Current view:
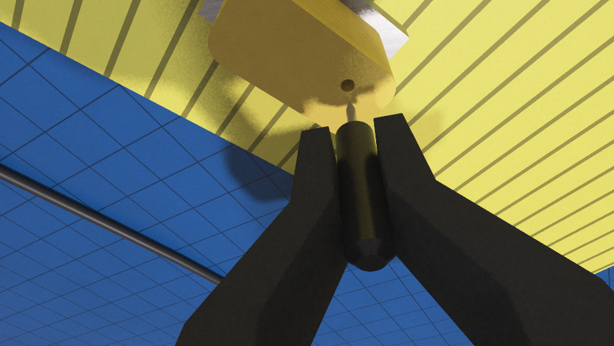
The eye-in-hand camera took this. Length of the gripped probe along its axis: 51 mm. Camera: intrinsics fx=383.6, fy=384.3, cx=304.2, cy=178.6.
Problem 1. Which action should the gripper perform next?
It's lined up and straight, so guide it straight in.
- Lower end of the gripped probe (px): (349, 102)
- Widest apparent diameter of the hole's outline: 14 px
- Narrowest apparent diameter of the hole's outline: 12 px
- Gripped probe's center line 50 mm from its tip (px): (371, 259)
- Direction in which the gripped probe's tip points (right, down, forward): [0.01, -0.70, 0.71]
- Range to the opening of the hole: 11.3 cm
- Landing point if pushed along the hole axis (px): (347, 87)
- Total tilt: 1°
